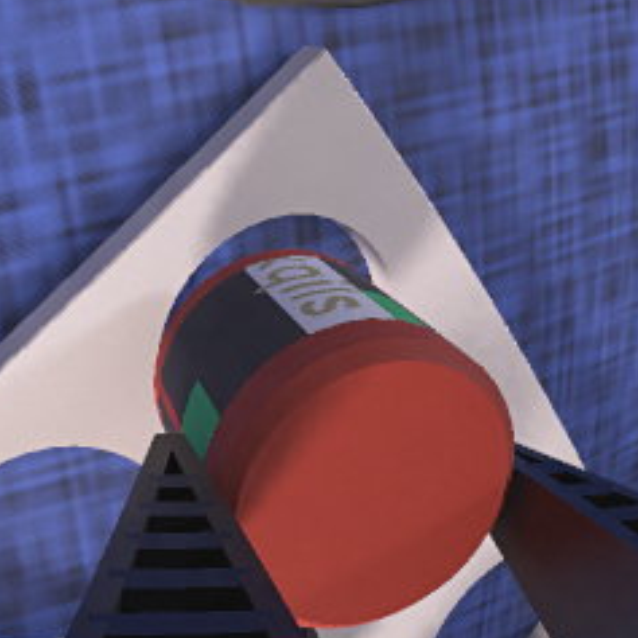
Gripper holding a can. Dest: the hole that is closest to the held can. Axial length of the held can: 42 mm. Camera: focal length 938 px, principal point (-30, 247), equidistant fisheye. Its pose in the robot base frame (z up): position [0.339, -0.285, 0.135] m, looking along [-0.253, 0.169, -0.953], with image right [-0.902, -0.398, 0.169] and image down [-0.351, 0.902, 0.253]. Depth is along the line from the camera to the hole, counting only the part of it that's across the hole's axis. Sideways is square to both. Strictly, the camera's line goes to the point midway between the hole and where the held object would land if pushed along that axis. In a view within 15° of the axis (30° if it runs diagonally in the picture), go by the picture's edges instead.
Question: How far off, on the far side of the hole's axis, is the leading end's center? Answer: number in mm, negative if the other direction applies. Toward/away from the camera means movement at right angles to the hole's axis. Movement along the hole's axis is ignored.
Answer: -6.4
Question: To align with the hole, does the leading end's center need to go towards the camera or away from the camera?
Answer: Away
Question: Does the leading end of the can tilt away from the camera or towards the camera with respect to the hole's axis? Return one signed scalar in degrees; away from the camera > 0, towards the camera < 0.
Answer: 8
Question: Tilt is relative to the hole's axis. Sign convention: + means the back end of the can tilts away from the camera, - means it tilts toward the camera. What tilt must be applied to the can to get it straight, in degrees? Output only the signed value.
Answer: +8
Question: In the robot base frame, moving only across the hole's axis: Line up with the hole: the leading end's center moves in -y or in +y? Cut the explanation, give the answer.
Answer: -y
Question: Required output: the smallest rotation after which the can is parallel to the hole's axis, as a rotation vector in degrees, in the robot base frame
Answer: [4, -9, 0]
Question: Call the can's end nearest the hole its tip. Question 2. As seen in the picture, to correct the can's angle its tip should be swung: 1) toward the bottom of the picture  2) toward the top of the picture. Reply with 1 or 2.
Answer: 1
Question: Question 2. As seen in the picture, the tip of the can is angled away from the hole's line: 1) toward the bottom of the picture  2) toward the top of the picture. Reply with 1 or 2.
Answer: 2
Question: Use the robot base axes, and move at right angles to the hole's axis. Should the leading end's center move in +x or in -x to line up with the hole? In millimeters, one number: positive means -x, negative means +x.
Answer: 7.0
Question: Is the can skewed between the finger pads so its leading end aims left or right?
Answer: Left
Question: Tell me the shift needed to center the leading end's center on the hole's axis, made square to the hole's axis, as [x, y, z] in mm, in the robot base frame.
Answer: [-7.0, -1.8, 0.0]
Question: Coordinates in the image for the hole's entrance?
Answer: (284, 349)
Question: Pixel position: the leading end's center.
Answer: (273, 367)
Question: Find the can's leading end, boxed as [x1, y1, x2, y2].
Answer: [164, 259, 375, 466]
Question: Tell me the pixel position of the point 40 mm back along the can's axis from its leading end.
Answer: (372, 494)
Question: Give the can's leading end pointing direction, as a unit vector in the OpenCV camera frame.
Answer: [0.01, -0.25, 0.97]
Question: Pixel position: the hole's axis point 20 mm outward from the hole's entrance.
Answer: (347, 397)
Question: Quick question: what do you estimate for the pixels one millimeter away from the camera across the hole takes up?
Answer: 4.9
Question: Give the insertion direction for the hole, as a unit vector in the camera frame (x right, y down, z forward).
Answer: [-0.17, -0.25, 0.95]
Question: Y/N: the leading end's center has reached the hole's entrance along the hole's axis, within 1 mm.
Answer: No
